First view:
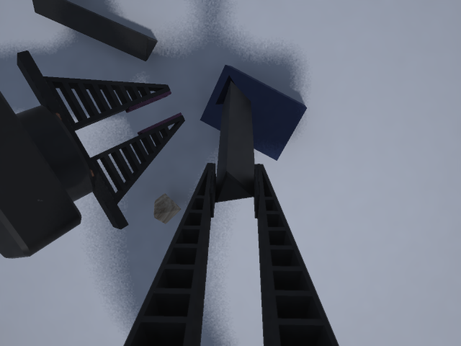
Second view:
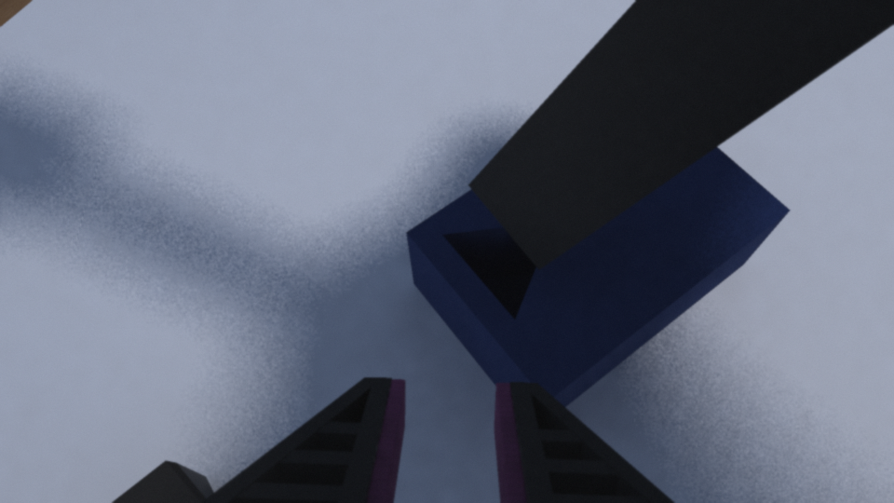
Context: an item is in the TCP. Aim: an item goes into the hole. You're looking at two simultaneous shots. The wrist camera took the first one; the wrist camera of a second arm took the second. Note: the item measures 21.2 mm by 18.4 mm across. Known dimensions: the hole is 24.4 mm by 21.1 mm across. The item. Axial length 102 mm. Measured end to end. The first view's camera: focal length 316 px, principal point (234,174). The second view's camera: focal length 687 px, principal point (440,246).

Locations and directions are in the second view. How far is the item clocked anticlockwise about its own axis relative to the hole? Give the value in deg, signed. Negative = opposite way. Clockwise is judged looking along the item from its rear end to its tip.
+7

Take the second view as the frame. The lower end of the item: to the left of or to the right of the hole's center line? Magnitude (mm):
right, 2.1 mm

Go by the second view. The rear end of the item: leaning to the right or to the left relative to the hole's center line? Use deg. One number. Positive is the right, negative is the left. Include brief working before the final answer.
Tip at (520,213)
50 mm back along its center line: (693,62)
If it were straight, that would be at (550,27)
The difference has a component of 150.7 px to the right
At about 7.57 px/mm, that's 150.7 / 7.57 = 19.9 mm
Its rear end leans asin(19.9 / 50) = 23° that way, so its tip points to the left
So: +23

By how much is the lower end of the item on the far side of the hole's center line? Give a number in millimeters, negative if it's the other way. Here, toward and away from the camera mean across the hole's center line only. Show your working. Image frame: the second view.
Tip at (520,213), hole at (503,257)
Gap along the axis ≈ 10.8 mm
Pushed straight in, it lands at (516,239)
Its miss has a component of 19.9 px further from the camera
Scale that way ≈ 4.23 px/mm
Offset = 19.9 / 4.23 = 4.7 mm
So: +4.7
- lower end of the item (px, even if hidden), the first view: (234,96)
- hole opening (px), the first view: (230,94)
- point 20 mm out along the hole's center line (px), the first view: (225,95)
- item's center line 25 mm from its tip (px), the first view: (234,112)
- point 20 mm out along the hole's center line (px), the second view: (509,209)
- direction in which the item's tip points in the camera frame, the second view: [-0.37, 0.37, 0.85]
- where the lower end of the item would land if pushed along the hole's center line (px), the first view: (236,95)
